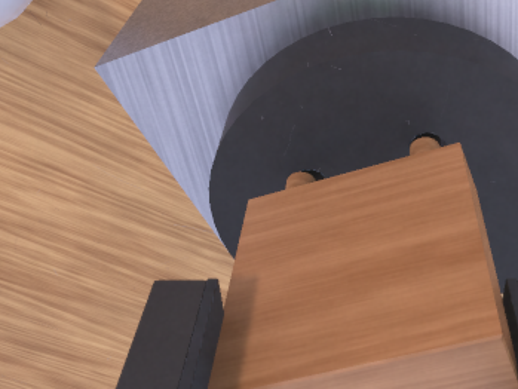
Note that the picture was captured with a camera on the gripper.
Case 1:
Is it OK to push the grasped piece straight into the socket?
No. Turn the grasped piece 2° counterclockwise, as seen from its tail end. Move the grasped piece 1.4 mm right and 4.2 mm away from the camera. Then push it straight in.
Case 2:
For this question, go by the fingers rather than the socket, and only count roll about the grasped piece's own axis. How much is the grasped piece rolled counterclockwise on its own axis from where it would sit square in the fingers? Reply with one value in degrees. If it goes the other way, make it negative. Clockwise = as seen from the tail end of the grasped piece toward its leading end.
20
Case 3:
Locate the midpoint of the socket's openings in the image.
x=367, y=166
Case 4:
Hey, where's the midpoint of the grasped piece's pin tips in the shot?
x=362, y=165
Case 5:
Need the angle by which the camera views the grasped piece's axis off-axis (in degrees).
41
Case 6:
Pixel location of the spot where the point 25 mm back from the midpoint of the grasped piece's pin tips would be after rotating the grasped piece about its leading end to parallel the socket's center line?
x=362, y=239
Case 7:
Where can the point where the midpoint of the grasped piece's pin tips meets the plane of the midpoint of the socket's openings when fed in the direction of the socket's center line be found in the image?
x=361, y=154
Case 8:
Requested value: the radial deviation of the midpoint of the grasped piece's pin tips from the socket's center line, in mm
4.4
